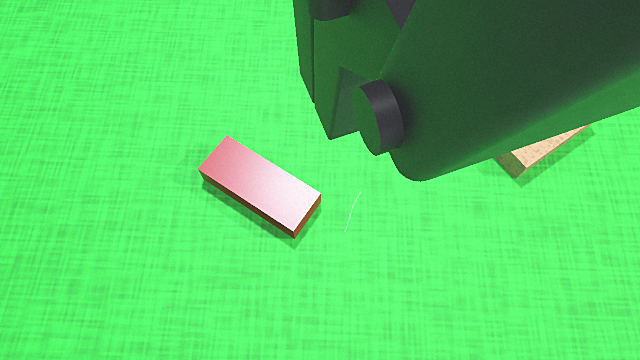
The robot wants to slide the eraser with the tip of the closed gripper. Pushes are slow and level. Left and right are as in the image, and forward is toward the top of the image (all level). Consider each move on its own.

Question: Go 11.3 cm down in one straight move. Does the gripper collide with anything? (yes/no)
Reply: no

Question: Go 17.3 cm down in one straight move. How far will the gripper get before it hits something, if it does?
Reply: About 14.0 cm

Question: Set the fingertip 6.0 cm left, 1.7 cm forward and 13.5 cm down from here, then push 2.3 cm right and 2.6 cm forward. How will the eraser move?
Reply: It slides, and turns clockwise by about 35° (seen from above).

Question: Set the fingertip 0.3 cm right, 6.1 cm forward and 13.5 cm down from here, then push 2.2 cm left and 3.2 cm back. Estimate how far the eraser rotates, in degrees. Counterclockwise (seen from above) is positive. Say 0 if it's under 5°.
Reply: -37

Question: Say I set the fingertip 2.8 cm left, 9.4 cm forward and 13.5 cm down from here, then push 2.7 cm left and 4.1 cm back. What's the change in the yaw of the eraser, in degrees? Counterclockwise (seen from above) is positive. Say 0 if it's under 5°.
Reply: 36

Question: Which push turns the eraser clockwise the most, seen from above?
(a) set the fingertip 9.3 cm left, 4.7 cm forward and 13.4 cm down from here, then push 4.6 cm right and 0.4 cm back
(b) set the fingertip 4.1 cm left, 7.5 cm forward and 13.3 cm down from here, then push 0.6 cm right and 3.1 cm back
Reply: (a)

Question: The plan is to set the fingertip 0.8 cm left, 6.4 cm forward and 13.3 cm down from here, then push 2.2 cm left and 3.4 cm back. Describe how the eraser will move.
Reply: It slides, and turns clockwise by about 40° (seen from above).

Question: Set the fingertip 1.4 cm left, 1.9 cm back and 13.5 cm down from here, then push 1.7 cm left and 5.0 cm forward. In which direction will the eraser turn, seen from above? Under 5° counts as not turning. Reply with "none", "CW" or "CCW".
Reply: CCW

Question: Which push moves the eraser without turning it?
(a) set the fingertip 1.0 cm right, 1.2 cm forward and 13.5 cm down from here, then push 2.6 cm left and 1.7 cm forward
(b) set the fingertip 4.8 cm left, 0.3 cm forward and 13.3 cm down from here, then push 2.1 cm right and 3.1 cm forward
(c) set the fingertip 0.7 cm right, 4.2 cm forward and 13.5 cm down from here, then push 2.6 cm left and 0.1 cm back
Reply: (a)

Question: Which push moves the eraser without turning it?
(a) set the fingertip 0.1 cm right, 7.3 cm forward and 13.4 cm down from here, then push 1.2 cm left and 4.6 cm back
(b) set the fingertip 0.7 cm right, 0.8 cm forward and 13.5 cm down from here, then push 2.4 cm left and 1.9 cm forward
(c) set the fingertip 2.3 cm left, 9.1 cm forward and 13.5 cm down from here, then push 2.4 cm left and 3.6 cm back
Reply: (b)

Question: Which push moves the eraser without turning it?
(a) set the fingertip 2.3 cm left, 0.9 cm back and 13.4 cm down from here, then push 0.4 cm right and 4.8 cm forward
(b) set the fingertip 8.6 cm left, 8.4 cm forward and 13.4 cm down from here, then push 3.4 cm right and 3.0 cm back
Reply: (b)
